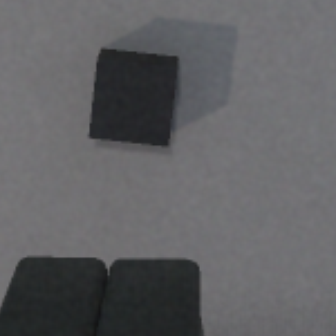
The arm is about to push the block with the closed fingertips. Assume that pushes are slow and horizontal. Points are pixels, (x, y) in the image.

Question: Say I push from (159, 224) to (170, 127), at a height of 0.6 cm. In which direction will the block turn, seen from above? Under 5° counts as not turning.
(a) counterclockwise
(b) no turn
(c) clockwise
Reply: a
